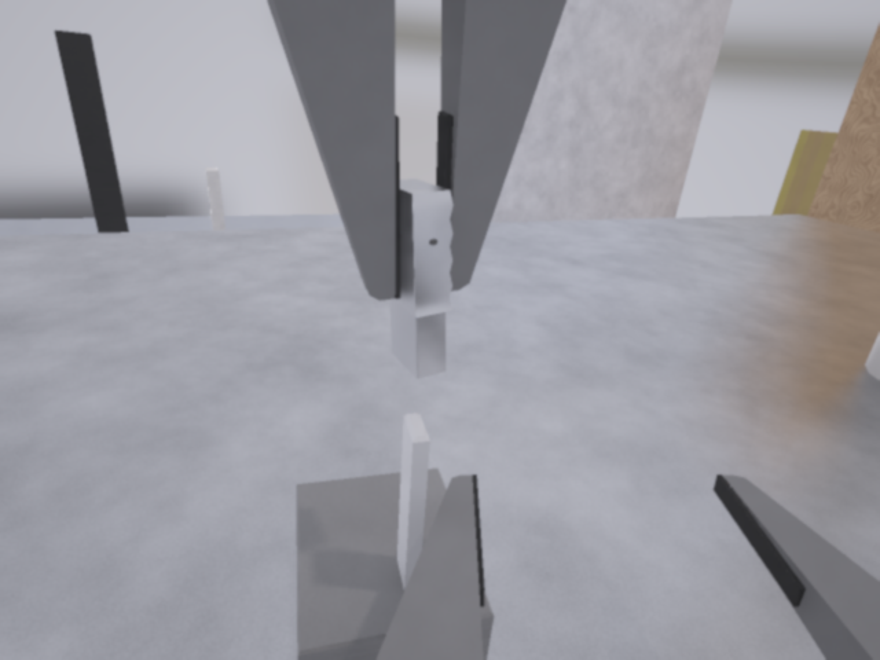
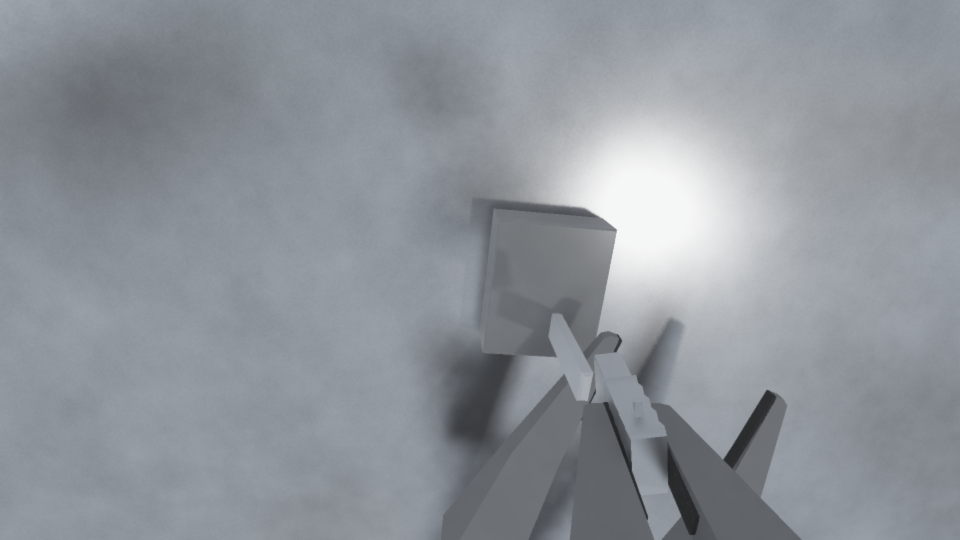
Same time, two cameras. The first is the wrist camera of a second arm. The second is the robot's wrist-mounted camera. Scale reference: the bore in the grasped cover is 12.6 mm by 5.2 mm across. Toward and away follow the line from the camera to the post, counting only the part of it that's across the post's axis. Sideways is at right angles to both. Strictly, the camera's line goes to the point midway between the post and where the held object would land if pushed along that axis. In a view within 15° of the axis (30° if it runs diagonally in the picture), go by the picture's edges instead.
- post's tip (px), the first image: (416, 424)
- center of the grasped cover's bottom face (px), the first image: (418, 362)
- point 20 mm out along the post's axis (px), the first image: (420, 352)
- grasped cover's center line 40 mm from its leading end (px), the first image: (414, 206)
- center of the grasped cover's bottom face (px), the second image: (607, 374)
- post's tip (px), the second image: (585, 388)
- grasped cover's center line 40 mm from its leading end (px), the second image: (644, 454)
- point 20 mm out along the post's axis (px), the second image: (602, 422)
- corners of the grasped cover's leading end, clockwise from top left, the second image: (593, 354), (619, 351), (621, 393), (596, 396)
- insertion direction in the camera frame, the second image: [-0.07, -0.33, 0.94]
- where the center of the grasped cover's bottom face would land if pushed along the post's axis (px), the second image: (598, 358)
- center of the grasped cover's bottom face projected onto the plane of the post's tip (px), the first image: (416, 397)
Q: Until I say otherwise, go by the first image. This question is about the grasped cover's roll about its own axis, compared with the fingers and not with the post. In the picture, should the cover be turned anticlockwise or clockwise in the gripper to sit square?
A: clockwise
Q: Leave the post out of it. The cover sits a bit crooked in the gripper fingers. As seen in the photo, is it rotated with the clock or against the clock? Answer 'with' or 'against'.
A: against
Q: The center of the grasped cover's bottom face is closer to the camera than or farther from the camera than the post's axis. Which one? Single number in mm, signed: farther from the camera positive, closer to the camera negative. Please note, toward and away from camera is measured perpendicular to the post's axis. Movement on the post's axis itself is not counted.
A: +12
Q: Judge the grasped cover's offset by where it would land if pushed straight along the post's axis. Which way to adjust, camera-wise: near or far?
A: Near.
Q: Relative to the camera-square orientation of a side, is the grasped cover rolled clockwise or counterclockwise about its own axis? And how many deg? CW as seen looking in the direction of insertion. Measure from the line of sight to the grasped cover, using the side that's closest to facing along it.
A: counterclockwise, 25 deg
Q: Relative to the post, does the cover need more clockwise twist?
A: Yes.
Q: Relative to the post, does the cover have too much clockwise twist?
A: No.
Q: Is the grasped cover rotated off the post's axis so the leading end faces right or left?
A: right
